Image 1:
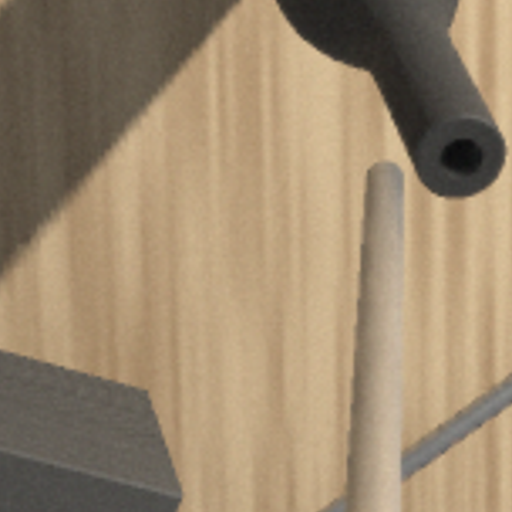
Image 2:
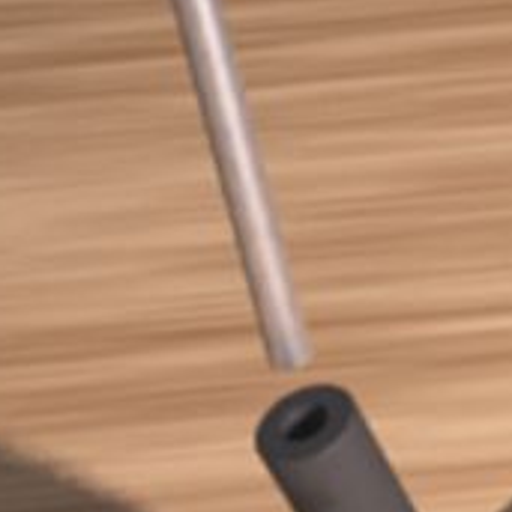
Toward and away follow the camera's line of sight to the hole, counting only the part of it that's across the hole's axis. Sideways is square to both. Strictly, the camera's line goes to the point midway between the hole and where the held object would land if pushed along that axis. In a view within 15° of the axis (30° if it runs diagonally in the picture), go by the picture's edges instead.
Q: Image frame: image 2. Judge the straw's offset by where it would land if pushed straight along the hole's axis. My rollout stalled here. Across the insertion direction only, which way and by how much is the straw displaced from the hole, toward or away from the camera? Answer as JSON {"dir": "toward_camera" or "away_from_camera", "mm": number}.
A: {"dir": "away_from_camera", "mm": 10.1}
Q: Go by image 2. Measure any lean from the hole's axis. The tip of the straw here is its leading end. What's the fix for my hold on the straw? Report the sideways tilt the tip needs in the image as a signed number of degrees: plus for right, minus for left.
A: 12°
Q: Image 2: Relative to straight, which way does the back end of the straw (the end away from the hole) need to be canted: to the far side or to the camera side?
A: Camera side
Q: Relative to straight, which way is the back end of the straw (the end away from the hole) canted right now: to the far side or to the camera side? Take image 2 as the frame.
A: Far side
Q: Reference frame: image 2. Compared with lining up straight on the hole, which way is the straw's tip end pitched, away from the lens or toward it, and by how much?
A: Toward the lens, 8°
